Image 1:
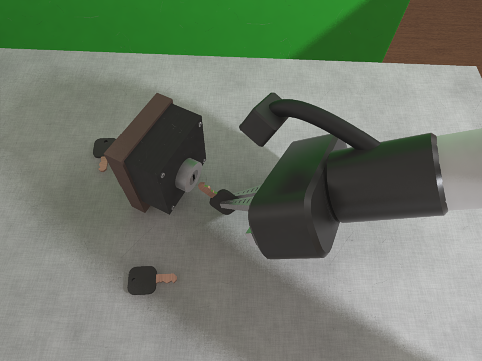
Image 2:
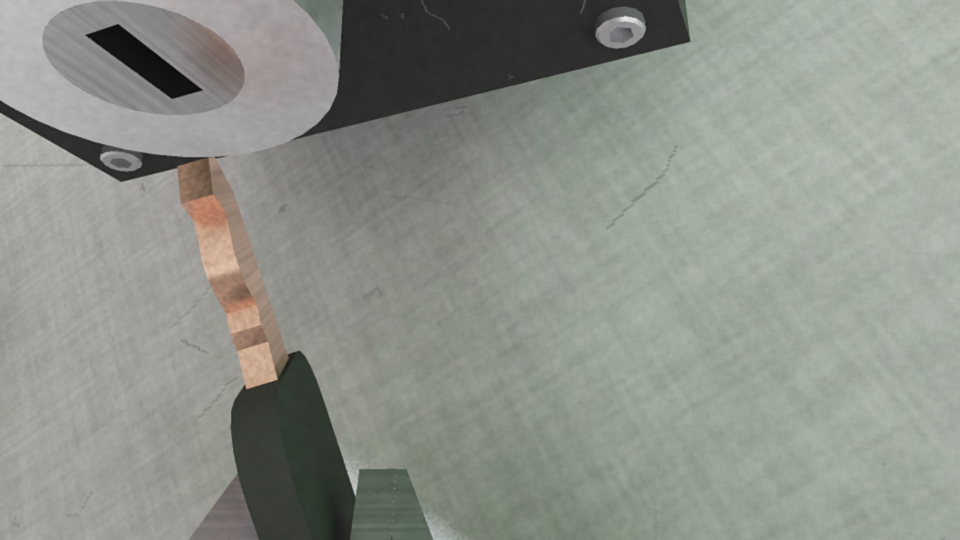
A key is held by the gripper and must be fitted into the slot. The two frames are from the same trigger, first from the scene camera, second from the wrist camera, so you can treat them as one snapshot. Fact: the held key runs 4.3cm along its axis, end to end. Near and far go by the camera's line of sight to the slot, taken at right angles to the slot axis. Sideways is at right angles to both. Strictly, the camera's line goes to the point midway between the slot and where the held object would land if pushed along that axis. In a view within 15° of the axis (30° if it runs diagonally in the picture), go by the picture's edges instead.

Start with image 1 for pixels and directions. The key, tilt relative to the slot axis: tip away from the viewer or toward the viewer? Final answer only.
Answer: Toward

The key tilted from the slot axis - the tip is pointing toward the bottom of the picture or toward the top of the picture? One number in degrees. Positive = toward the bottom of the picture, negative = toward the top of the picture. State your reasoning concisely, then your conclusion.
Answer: Tip at x=199, y=183
20 mm back along its center line: x=216, y=195
If it were straight, that would be at x=218, y=192
The difference has a component of 4.0 px toward the bottom of the picture
At about 1.09 px/mm, that's 4.0 / 1.09 = 3.7 mm
Its back end leans asin(3.7 / 20) = 11° that way, so its tip points toward the top of the picture
Answer: -11

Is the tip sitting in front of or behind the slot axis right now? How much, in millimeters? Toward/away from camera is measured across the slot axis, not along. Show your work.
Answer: Image 1: tip at x=199, y=183, slot at x=193, y=177
Image 2: tip at x=196, y=161, slot at x=147, y=63
Let g be the gap along the axis, d the offset away from image 1's camera, and s the offset downward in image 1
s ≈ 3.0 mm
In image 1 it looks 6.8 mm out along the axis: 0.94 g + 0.33 d = 6.8
In image 2 it looks 4.8 mm across the axis (right is positive): 0.95 d - 0.3 s = 4.8
Solving: g = 5.1 mm, d = 6.0 mm
Answer: 6.0 mm behind

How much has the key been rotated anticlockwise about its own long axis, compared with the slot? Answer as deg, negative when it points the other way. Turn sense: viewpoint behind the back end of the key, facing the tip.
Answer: -24
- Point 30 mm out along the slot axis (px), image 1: x=223, y=190
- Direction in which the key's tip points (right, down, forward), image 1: [-0.75, -0.57, -0.33]
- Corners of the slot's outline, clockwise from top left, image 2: x=84, y=34, x=118, y=23, x=203, y=89, x=172, y=98
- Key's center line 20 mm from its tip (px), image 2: x=273, y=389
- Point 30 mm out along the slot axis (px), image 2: x=86, y=456
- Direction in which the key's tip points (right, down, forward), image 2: [-0.28, -0.95, -0.15]
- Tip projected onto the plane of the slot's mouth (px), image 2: x=203, y=107
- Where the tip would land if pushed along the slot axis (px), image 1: x=194, y=181
